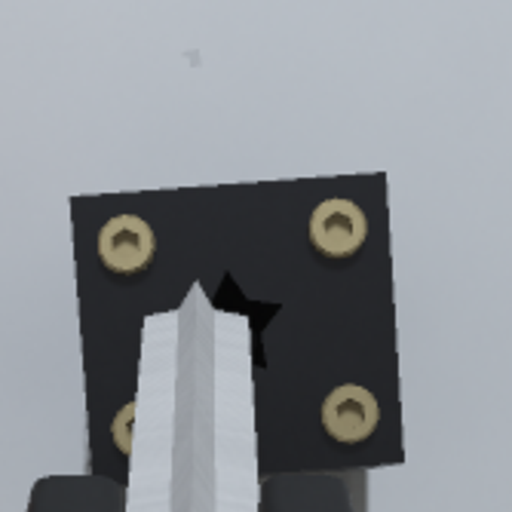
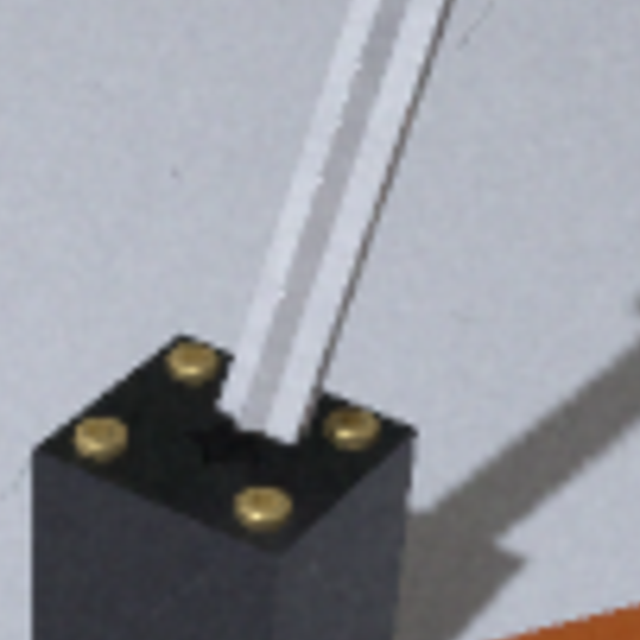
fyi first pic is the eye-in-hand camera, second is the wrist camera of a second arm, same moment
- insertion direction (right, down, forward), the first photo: [0.00, -0.10, 0.99]
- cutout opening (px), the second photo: [229, 442]
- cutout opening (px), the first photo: [231, 326]
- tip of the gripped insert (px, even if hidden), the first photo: [196, 331]
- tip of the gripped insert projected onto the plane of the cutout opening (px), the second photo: [259, 451]
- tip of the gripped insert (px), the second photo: [261, 427]
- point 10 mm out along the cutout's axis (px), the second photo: [234, 369]
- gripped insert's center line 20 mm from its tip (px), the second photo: [318, 260]
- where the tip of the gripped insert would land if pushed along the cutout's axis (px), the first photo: [196, 335]
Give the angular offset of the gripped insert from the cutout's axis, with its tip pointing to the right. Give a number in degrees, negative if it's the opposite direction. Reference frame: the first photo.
1
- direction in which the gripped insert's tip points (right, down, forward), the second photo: [-0.30, 0.92, 0.24]
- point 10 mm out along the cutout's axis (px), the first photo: [233, 316]
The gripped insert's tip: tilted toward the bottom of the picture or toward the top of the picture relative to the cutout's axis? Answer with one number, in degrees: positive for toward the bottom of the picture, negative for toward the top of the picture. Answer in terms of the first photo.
-25
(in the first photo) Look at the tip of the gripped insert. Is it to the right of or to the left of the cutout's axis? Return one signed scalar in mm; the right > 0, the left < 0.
-4
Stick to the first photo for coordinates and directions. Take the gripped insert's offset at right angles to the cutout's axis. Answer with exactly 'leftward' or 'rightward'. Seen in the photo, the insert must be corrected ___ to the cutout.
rightward
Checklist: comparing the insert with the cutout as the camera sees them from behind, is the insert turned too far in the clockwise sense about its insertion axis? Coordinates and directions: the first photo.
Yes
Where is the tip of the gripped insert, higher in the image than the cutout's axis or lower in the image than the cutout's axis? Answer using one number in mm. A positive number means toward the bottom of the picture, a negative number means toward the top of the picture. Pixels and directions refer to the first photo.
1
